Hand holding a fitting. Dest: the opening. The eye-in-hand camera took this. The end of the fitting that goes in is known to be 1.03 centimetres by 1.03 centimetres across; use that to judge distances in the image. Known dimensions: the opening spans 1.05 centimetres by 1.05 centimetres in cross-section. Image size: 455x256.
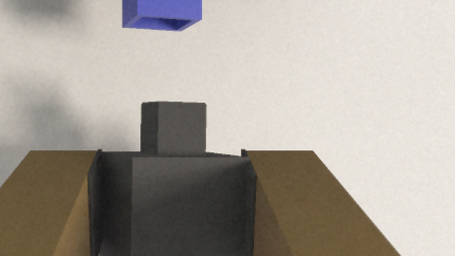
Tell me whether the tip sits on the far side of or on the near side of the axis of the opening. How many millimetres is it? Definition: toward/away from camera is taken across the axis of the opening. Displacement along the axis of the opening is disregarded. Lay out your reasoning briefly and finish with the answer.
Tip at [173, 102], opening at [160, 23]
Gap along the axis ≈ 16.3 mm
Pushed straight in, it lands at [173, 22]
Its miss has a component of 1.3 px to the near side
Scale that way ≈ 1.01 px/mm
Offset = 1.3 / 1.01 = 1.3 mm
=> near side, 1.3 mm

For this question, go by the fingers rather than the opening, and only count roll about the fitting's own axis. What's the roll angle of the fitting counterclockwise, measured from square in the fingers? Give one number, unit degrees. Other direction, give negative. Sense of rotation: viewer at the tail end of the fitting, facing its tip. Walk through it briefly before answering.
Across its tip, its midline runs from [150, 101] to [195, 103]
Square in the fingers, that would run from [149, 101] to [197, 102]
So it's rolled about 22° clockwise
=> -22

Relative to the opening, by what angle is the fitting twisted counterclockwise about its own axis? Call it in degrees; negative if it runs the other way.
-5

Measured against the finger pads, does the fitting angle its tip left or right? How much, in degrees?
right, 1°

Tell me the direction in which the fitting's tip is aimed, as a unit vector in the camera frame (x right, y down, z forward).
[0.02, -1.00, -0.04]

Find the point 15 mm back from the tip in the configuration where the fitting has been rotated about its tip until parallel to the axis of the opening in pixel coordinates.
[172, 176]
